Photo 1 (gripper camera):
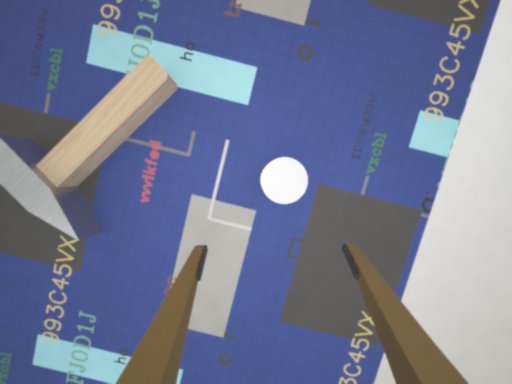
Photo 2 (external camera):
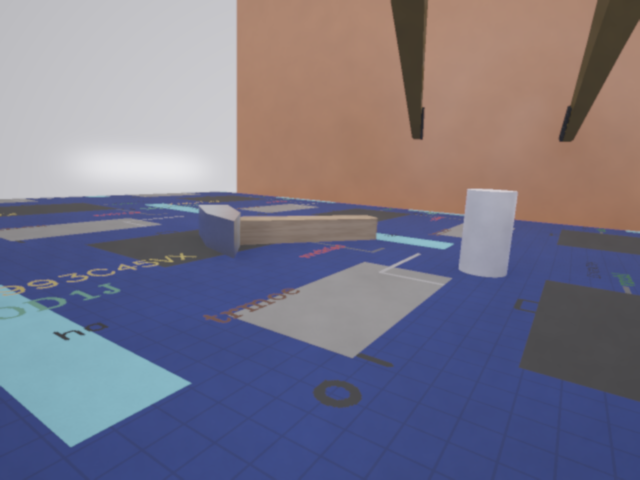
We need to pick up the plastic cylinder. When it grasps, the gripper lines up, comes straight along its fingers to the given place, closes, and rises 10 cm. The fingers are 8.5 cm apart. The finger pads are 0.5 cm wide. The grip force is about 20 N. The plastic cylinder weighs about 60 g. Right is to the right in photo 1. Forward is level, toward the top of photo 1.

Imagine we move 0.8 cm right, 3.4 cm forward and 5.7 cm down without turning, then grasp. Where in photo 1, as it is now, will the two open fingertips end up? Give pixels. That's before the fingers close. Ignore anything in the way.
[231, 188] and [327, 187]

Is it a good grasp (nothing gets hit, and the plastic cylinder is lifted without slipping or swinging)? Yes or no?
Yes
